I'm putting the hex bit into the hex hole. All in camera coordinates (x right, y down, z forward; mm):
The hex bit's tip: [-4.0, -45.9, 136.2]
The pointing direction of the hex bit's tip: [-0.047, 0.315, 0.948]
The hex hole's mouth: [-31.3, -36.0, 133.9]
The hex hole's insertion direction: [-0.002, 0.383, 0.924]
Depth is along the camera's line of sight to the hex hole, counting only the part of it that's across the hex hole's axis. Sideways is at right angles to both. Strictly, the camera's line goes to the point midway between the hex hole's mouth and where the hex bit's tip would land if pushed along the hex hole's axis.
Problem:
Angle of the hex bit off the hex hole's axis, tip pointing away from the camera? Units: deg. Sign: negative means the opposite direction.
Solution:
5
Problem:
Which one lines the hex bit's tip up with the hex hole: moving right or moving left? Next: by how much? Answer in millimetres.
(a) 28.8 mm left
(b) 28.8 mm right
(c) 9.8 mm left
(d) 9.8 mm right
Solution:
a
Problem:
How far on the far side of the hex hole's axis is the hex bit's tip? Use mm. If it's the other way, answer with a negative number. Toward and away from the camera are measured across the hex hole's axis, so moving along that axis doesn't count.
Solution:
4.6
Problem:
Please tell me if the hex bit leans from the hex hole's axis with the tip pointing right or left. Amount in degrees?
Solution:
Left, 2°
